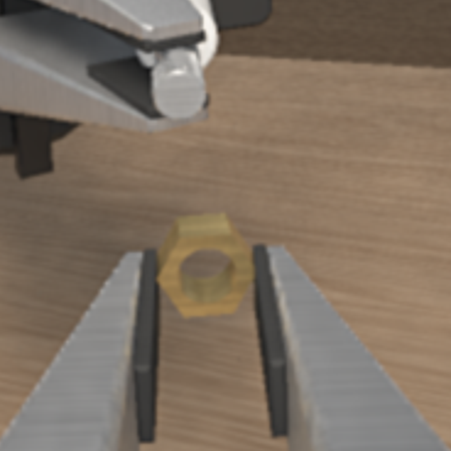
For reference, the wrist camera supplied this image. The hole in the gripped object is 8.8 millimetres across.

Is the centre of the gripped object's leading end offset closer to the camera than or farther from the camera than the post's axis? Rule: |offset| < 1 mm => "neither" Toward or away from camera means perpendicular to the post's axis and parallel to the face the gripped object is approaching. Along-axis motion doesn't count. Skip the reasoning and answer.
Farther
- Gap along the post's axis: 1 mm
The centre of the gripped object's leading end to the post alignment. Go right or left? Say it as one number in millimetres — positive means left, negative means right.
2
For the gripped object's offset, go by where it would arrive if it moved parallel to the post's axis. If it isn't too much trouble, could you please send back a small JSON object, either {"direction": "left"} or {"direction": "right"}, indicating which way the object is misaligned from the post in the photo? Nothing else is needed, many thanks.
{"direction": "right"}
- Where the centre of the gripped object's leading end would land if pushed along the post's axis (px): (203, 250)
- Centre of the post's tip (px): (179, 96)
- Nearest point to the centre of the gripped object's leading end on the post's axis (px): (179, 97)
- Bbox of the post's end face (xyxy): [153, 71, 205, 120]
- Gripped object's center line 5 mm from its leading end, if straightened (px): (204, 270)
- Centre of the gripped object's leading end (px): (203, 252)
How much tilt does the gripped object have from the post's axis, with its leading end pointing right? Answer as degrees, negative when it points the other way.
-2.2
